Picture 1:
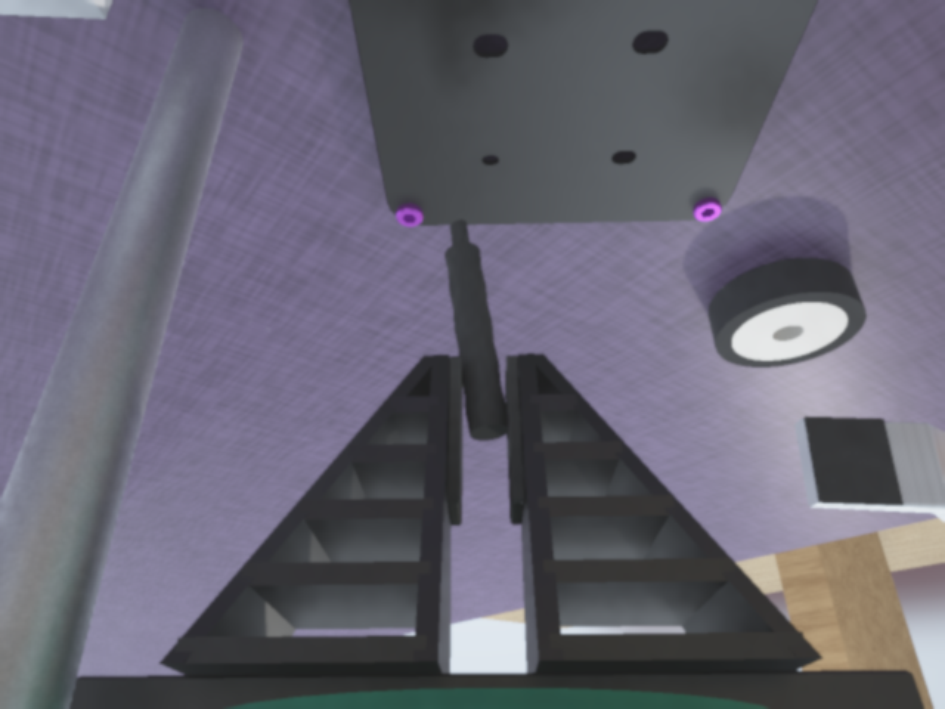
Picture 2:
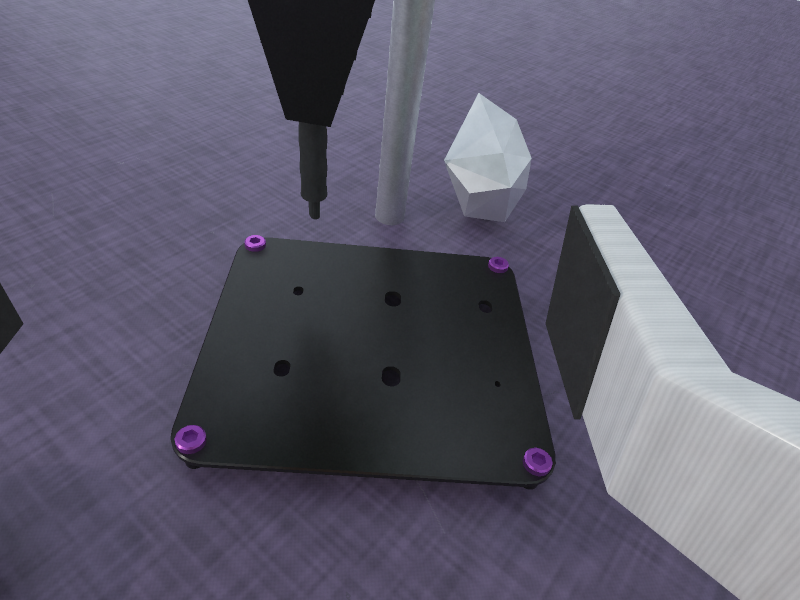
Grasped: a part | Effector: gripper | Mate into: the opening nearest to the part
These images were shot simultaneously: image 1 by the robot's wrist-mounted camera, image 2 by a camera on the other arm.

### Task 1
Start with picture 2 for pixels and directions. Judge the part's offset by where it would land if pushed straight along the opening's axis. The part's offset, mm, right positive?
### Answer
4.9 mm

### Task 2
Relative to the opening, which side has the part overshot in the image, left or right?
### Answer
Right

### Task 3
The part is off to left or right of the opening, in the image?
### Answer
Right

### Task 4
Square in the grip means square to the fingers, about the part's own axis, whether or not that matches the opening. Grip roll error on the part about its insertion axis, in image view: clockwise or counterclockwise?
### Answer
counterclockwise

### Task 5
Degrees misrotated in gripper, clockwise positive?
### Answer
-30°

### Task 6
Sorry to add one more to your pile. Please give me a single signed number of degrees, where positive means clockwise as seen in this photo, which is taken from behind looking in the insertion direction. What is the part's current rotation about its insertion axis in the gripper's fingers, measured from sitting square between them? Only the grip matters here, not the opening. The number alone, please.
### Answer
-30

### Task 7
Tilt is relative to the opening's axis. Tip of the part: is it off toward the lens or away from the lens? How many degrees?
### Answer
Away from the lens, 7°

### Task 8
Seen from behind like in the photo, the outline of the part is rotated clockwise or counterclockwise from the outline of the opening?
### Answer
counterclockwise

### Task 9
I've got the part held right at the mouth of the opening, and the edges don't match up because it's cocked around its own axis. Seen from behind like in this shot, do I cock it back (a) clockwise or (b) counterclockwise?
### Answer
a

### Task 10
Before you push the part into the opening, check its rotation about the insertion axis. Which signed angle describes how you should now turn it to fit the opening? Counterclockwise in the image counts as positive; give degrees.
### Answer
-30°

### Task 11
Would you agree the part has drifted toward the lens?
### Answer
No
